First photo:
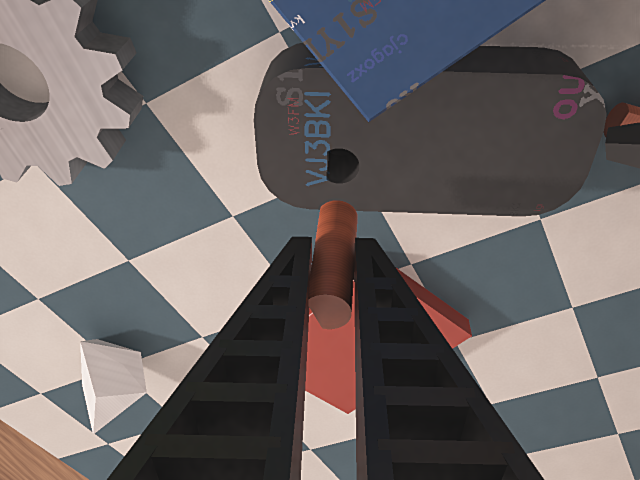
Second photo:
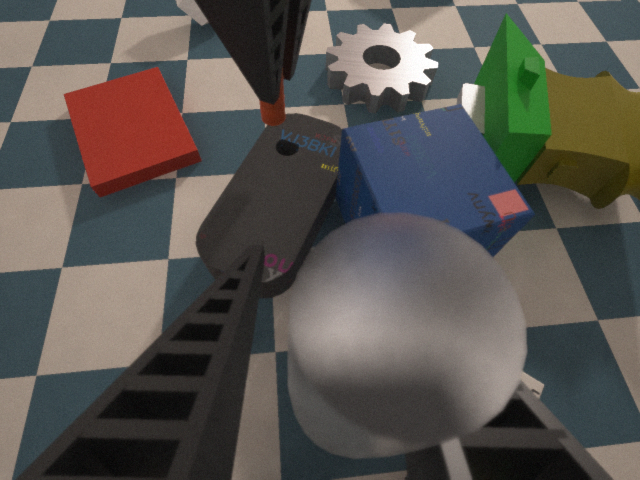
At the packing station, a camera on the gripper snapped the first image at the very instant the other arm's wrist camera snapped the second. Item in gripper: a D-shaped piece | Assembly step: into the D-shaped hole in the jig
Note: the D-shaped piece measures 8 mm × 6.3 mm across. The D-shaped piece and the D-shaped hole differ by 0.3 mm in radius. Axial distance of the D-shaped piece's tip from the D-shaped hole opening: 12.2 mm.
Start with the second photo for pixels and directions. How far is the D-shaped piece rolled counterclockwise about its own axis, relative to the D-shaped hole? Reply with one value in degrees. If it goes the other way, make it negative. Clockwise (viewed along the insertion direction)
24
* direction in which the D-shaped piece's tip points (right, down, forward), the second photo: [-0.04, 0.49, 0.87]
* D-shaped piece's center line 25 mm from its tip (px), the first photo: (327, 306)
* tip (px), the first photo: (337, 217)
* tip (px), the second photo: (273, 117)
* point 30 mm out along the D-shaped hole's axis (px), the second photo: (281, 73)
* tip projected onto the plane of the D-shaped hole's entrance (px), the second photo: (276, 143)
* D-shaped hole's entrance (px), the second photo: (287, 146)
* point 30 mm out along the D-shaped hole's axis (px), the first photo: (333, 259)
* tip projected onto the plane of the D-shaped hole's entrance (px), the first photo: (339, 183)
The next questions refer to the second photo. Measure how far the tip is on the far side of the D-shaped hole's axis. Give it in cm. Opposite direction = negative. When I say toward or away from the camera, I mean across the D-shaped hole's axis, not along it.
0.20
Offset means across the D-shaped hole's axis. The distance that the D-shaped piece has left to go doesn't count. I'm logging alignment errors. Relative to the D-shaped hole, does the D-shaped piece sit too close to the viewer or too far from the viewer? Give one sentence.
It sits too far from the viewer.
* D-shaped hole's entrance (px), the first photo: (339, 166)
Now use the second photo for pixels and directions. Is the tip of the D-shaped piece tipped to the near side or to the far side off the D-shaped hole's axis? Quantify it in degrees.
near side, 2°
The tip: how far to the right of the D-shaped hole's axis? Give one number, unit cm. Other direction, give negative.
-0.38
